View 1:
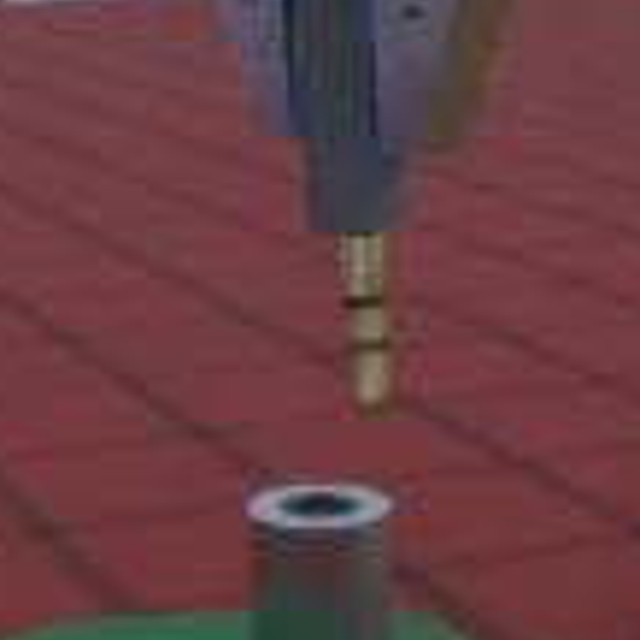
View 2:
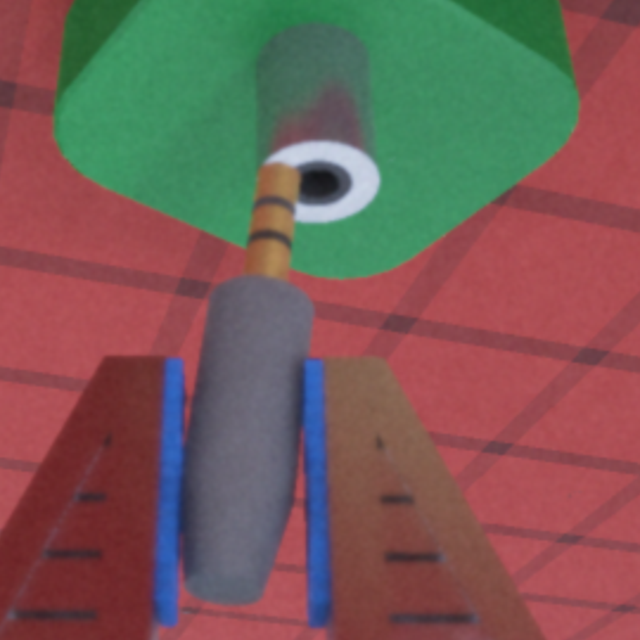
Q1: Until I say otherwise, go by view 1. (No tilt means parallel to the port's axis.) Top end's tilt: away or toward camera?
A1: away
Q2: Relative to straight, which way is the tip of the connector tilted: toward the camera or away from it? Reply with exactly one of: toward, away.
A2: toward
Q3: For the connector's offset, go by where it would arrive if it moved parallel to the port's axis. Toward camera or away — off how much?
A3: 8.4 mm away from the camera.
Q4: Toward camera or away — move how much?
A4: 8.4 mm toward the camera.
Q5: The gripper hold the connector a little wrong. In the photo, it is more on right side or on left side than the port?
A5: Right side
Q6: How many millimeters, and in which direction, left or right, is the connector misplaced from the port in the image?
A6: 4.2 mm, right
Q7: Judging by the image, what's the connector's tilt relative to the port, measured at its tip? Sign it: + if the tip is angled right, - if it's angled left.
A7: 3°
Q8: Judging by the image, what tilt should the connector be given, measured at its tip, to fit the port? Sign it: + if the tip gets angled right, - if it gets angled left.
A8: -3°
